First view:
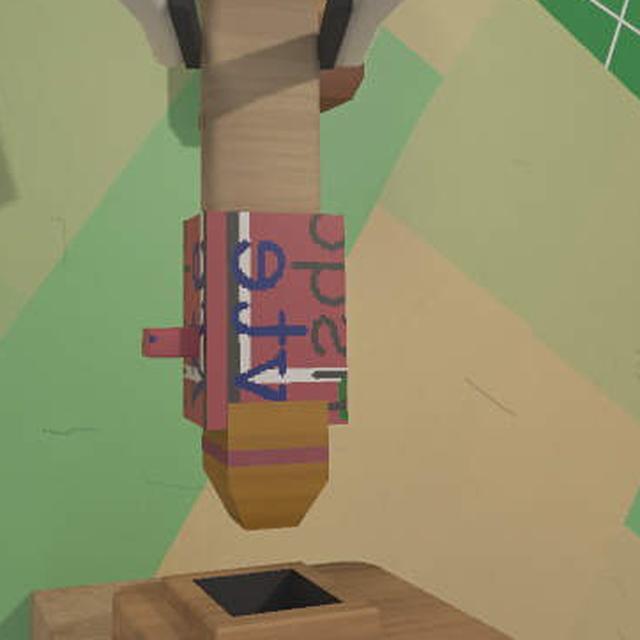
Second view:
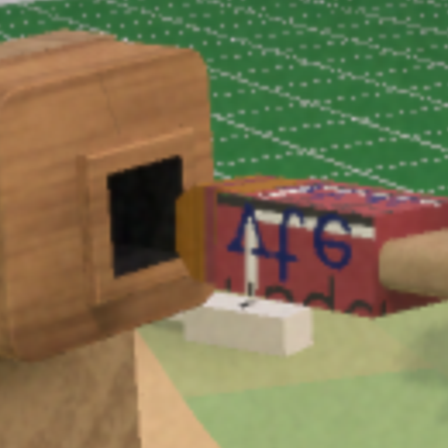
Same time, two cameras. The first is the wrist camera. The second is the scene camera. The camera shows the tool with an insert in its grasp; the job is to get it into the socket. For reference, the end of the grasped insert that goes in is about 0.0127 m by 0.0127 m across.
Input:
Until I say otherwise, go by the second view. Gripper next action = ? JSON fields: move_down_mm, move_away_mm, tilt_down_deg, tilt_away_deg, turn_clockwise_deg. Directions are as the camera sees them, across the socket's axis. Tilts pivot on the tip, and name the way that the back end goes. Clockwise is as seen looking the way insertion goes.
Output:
{"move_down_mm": 0.2, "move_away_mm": -0.2, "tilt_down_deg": 0, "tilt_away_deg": -1, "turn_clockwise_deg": -5}
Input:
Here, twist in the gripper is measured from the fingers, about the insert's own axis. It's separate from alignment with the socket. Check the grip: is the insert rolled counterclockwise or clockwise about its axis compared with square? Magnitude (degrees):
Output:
Counterclockwise, 17.8°
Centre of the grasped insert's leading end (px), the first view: [263, 522]
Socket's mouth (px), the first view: [264, 590]
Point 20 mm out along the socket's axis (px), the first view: [265, 426]
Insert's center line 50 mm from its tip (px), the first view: [260, 130]
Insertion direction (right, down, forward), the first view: [-0.01, 0.99, -0.12]
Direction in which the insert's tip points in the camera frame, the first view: [0.00, 0.99, -0.11]
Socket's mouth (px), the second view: [147, 215]
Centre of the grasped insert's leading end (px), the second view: [192, 221]
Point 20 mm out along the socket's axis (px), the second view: [255, 233]
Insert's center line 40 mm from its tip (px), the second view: [429, 259]
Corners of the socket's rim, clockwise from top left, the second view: [106, 174], [181, 154], [187, 255], [113, 278]
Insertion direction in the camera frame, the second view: [-0.74, -0.07, 0.67]
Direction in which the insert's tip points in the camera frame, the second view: [-0.75, -0.07, 0.66]
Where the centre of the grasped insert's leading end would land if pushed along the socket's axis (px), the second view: [149, 214]
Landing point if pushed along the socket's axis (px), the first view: [263, 591]
